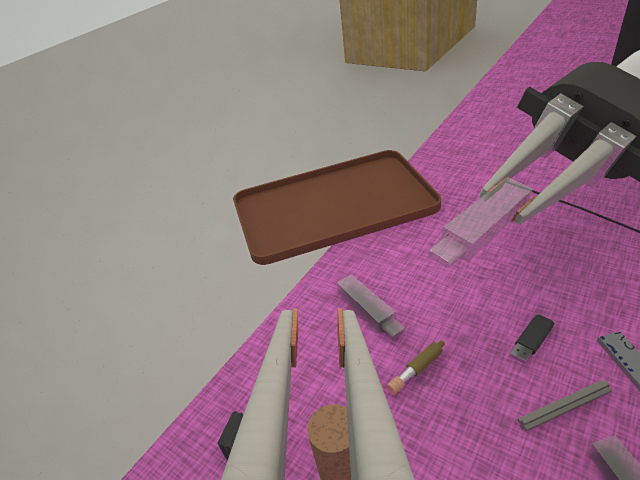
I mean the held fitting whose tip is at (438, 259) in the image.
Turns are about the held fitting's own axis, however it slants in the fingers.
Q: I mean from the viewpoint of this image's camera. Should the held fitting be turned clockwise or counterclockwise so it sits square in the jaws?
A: clockwise
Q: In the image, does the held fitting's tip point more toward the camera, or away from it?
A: toward
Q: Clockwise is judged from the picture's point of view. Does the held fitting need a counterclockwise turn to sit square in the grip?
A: no
